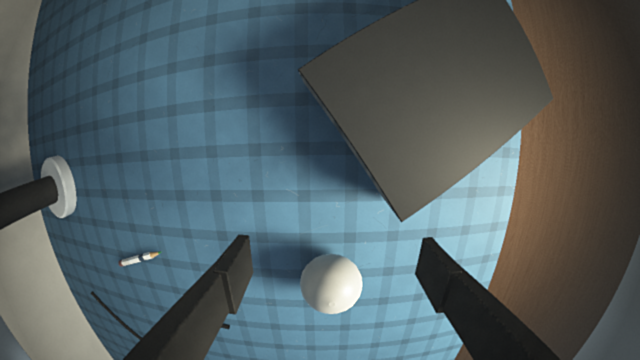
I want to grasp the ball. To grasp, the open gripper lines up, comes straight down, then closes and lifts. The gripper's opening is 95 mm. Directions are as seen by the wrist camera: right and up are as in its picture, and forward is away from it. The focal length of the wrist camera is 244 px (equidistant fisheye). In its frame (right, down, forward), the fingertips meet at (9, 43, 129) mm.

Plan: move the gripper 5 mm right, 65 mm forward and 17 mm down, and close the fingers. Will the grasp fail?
Yes.

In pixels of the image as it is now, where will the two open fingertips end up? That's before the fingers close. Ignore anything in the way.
(279, 251) and (393, 252)

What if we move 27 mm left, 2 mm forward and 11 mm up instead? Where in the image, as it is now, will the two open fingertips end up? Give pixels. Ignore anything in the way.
(207, 232) and (373, 239)

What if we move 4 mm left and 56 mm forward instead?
(266, 233) and (386, 235)
